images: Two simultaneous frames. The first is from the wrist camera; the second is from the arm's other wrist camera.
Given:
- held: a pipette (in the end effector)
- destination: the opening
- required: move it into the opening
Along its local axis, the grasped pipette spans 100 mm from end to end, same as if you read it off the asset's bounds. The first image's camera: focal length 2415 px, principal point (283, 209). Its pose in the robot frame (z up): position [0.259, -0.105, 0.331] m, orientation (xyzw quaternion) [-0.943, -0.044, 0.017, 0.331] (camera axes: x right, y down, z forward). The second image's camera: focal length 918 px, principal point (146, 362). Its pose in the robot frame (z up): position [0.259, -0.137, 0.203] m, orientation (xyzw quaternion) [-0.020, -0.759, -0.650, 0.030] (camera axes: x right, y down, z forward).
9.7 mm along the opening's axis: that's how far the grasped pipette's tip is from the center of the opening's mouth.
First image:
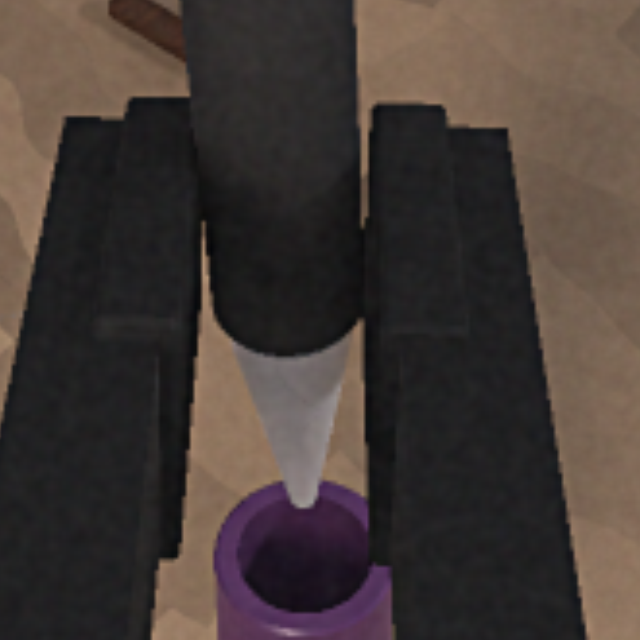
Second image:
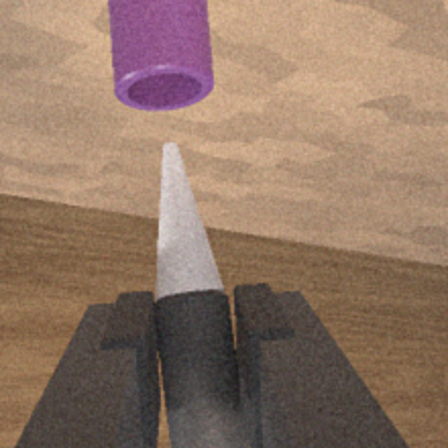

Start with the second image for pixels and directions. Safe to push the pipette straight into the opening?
No. Swing the pipette's tail end 2.9° to the left and 5.9° toward the viewer, pivoting on its tip. Then slide it straight in.
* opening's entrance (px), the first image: (304, 553)
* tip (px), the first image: (303, 497)
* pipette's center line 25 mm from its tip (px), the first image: (289, 313)
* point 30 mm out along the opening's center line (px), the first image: (306, 371)
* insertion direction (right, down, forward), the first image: [0.00, 0.62, 0.78]
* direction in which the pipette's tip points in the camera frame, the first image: [0.05, 0.70, 0.71]
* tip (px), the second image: (169, 144)
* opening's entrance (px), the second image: (164, 90)
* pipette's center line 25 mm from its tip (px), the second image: (189, 290)
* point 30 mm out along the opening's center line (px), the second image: (178, 260)
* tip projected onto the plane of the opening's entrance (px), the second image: (165, 90)
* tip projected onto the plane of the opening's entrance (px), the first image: (302, 552)

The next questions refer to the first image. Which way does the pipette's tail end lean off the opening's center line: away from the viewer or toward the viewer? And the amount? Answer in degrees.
away, 6.0°

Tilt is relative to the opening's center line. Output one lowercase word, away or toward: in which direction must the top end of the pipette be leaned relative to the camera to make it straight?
toward
